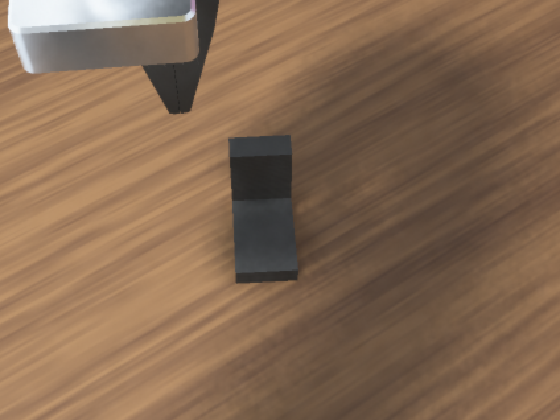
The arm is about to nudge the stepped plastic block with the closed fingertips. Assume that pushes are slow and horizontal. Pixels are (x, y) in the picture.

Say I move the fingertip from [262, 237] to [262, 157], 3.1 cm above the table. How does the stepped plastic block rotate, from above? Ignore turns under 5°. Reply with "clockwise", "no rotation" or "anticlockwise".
no rotation
